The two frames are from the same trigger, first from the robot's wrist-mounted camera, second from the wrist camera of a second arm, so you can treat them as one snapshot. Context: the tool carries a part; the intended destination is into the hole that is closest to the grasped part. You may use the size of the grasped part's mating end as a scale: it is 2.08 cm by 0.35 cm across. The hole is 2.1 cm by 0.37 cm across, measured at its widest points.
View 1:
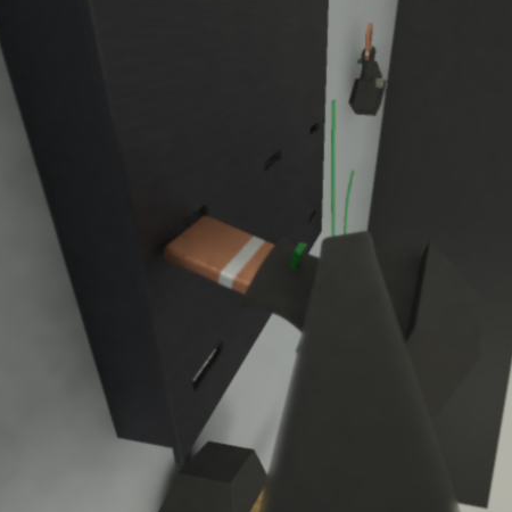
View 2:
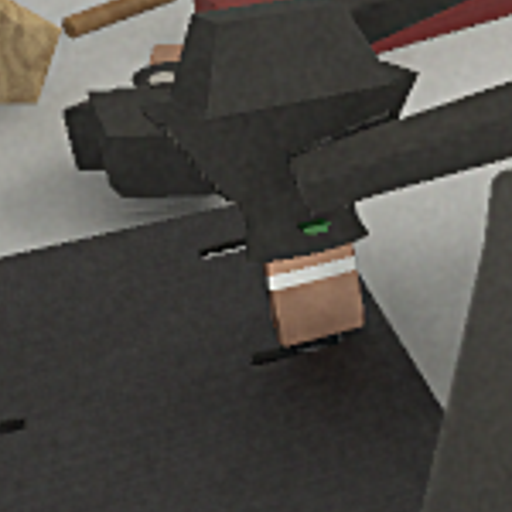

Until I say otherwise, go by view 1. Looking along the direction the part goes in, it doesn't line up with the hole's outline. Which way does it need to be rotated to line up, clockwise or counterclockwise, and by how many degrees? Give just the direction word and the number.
clockwise 3

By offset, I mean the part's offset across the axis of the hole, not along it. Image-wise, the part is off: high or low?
Low

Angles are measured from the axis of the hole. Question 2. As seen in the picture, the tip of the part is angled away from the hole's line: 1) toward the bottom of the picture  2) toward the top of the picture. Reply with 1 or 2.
2

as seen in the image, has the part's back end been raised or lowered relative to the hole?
it's been lowered.

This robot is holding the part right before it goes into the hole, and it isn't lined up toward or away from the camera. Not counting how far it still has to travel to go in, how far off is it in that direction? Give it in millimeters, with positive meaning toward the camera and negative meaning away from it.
+5.9 mm

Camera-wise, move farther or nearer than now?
Farther

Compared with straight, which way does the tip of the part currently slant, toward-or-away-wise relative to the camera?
Toward the camera

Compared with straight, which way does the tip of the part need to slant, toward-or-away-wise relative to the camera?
Away from the camera

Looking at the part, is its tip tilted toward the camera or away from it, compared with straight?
toward
